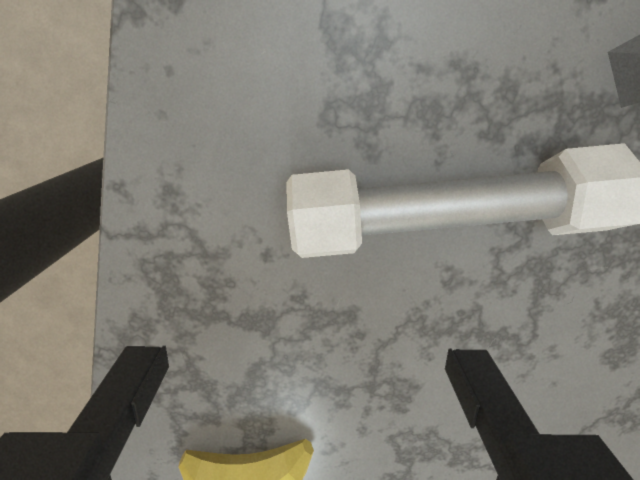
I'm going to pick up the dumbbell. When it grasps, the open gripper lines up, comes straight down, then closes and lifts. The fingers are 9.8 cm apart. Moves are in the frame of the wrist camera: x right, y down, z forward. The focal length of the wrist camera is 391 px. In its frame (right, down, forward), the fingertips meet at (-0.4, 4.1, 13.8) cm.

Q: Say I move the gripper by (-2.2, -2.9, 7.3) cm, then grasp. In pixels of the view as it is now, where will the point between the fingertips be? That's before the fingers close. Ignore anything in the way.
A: (271, 262)

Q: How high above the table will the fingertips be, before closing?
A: 2.1 cm

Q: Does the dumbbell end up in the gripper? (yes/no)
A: no
